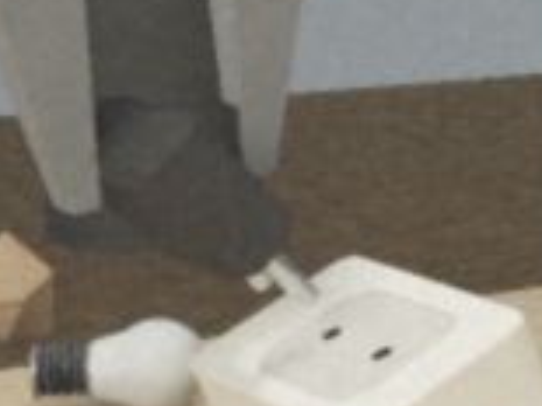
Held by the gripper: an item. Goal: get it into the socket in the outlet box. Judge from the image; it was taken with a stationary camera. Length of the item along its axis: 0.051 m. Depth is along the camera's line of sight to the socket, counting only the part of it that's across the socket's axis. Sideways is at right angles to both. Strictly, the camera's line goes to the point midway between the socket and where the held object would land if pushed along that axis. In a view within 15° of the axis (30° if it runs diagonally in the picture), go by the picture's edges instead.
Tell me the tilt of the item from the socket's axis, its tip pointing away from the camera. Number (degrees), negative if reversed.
8
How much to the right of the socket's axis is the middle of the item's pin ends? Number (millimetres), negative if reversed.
-7.5
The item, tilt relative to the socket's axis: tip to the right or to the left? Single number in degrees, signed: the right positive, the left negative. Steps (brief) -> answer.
Tip at [289, 291]
50 mm back along its center line: [118, 134]
If it were straight, that would be at [188, 78]
The difference has a component of 87.0 px to the left
At about 5.51 px/mm, that's 87.0 / 5.51 = 15.8 mm
Its tail end leans asin(15.8 / 50) = 18° that way, so its tip points to the right
So: 18
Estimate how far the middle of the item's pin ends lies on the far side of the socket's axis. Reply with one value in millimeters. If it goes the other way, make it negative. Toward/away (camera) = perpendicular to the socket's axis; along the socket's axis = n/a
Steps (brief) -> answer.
Tip at [289, 291], socket at [356, 343]
Gap along the axis ≈ 9.3 mm
Pushed straight in, it lands at [307, 328]
Its miss has a component of 34.1 px further from the camera
Scale that way ≈ 2.14 px/mm
Offset = 34.1 / 2.14 = 15.9 mm
So: 15.9
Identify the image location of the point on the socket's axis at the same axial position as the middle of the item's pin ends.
[339, 305]
